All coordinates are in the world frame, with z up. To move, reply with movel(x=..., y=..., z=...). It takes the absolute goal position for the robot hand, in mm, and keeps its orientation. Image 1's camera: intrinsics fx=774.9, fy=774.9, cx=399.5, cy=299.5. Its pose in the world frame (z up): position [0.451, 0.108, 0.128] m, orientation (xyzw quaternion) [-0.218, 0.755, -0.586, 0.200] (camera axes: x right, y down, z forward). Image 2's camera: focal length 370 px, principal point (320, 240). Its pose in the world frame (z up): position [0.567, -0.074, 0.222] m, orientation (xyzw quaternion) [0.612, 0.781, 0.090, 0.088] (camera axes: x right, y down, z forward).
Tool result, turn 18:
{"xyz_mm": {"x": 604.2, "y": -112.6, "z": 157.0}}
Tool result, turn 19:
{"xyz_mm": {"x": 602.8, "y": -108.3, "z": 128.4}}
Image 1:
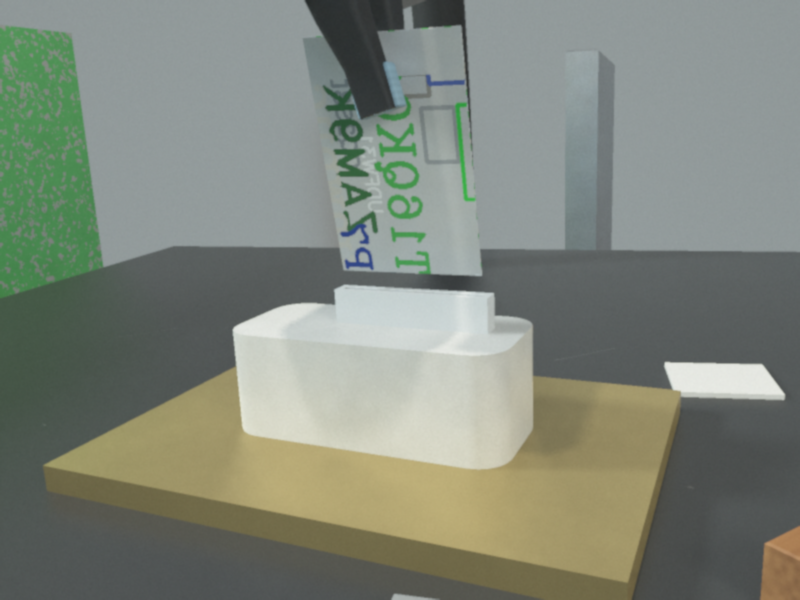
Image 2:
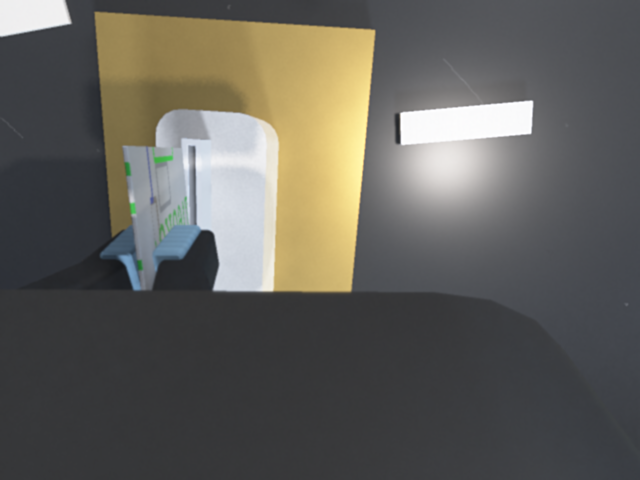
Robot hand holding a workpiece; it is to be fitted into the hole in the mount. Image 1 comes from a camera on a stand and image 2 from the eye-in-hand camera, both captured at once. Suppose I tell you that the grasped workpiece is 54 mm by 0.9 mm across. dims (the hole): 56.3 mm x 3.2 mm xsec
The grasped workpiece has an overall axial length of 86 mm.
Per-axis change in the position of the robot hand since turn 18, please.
{"x": -1.4, "y": 4.3, "z": -28.6}

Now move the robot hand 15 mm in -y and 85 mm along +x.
movel(x=687.8, y=-123.3, z=128.4)
